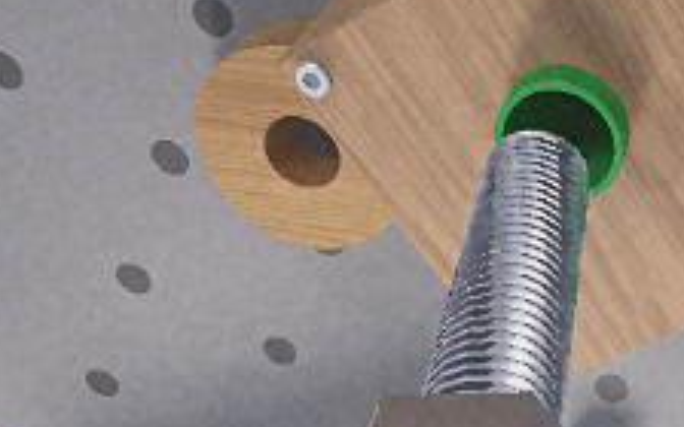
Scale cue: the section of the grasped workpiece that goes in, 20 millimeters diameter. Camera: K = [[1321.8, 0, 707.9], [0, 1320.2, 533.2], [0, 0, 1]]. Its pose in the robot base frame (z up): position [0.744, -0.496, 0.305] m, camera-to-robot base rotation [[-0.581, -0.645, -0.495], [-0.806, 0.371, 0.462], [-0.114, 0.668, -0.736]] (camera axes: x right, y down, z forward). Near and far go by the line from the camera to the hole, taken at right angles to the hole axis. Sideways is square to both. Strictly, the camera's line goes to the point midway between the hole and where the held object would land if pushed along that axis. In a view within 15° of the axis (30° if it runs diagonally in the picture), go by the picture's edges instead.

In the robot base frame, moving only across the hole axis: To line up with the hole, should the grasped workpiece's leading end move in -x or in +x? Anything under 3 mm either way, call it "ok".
ok

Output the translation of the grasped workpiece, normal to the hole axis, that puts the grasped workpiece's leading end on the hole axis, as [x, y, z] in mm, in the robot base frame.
[0.0, -2.0, 0.0]

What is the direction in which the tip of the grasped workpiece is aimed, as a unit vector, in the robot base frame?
[0.04, 0.13, -0.99]

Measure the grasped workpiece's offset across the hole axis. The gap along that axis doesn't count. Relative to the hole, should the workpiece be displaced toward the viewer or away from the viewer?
Toward the viewer

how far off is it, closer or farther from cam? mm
farther, 1.8 mm

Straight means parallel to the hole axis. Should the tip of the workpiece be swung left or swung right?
It should be swung right.

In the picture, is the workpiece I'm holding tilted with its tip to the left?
Yes

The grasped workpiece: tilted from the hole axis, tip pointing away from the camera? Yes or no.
yes

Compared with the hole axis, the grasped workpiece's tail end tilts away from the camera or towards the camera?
towards

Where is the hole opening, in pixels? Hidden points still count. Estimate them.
(558, 144)

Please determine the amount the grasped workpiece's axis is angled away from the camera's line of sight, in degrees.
26

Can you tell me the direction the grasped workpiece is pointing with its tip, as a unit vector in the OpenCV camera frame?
[-0.01, -0.64, 0.77]

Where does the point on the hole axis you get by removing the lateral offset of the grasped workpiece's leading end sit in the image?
(545, 174)

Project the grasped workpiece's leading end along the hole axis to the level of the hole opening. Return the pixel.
(550, 150)

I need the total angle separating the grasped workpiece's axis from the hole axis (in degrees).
8
